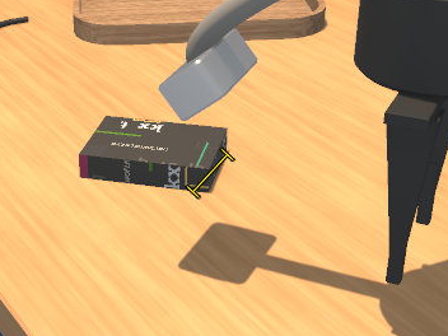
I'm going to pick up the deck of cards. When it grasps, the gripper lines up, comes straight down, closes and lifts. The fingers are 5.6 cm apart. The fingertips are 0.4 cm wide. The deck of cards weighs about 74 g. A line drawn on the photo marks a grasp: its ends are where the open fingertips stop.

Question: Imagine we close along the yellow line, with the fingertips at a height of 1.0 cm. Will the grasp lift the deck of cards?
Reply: No
